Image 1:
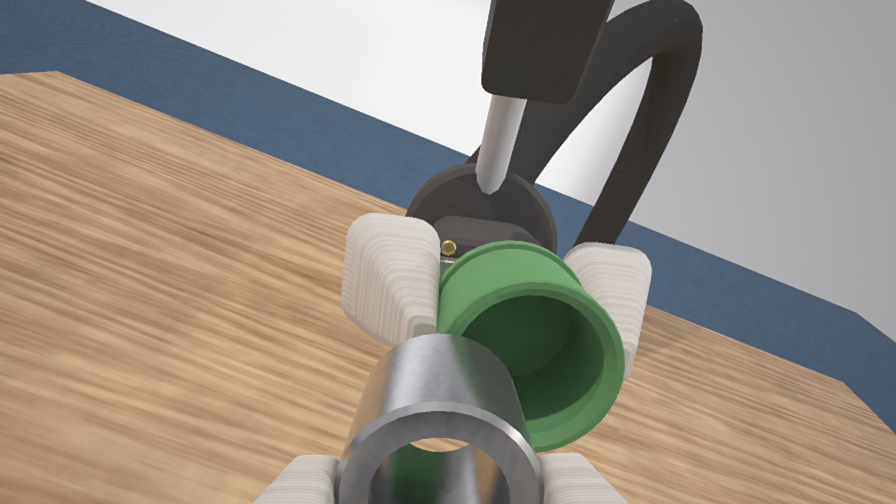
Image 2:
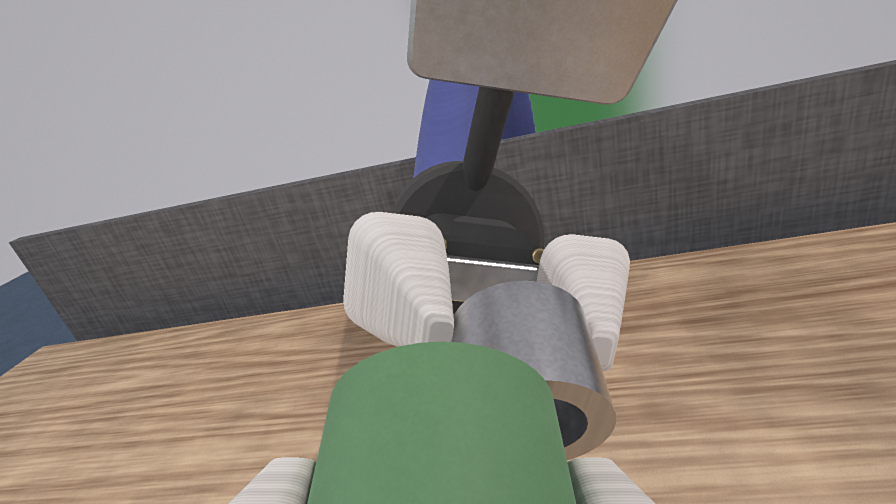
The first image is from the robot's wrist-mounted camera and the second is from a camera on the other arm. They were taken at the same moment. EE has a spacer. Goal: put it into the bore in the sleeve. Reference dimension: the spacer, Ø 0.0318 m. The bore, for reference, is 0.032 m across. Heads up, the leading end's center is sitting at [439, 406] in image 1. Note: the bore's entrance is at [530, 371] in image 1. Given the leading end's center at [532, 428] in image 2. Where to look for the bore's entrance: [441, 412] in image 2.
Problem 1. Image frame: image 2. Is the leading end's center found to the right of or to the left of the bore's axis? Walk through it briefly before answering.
Leading end at [532, 428], bore at [441, 412]
Gap along the axis ≈ 2.2 mm
Pushed straight in, it lands at [534, 438]
Its miss has a component of 89.5 px right
Scale that way ≈ 5.42 px/mm
Offset = 89.5 / 5.42 = 16.5 mm
So: right
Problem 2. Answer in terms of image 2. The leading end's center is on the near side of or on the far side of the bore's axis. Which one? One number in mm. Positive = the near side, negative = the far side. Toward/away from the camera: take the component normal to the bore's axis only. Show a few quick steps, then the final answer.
Image 2: leading end at [532, 428], bore at [441, 412]
Image 1: leading end at [439, 406], bore at [530, 371]
Let g be the gap along the axis, d the offset away from image 2's camera, and s the offset to the right in image 2
s ≈ 16.5 mm
In image 2 it looks -2.9 mm out along the axis: 0.85 g - 0.52 d + 0.06 s = -2.9
In image 1 it looks -0.1 mm out along the axis: 0.5 g + 0.69 d - 0.53 s = -0.1
Solving: g = 2.1 mm, d = 11.0 mm
So: -11.0
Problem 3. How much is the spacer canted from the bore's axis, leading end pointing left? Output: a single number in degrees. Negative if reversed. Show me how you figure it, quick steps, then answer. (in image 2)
Leading end at [532, 428]
20 mm back along its center line: [520, 346]
If it were straight, that would be at [518, 347]
The difference has a component of 1.2 px right
At about 4.4 px/mm, that's 1.2 / 4.4 = 0.3 mm
Its rear end leans asin(0.3 / 20) = 1° that way, so its leading end points left
So: 1
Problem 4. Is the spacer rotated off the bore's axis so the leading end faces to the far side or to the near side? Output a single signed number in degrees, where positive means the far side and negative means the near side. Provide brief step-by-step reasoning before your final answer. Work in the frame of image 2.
Leading end at [532, 428]
20 mm back along its center line: [520, 346]
If it were straight, that would be at [518, 347]
The difference has a component of 0.7 px to the near side
At about 2.81 px/mm, that's 0.7 / 2.81 = 0.2 mm
Its rear end leans asin(0.2 / 20) = 1° that way, so its leading end points to the far side
So: 1
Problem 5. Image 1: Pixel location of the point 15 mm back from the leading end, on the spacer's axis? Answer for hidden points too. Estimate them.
[439, 453]
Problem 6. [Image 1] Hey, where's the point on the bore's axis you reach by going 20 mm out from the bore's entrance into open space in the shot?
[554, 430]
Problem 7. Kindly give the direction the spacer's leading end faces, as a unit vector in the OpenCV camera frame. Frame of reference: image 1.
[0.00, -0.22, 0.98]
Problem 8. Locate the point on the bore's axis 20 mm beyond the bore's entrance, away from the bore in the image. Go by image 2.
[441, 328]
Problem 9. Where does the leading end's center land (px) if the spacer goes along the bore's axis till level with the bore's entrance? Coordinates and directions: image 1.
[439, 400]
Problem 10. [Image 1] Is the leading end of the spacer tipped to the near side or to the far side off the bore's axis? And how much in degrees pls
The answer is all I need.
1° to the far side
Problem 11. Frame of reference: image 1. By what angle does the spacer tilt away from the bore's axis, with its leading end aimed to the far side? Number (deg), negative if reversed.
1
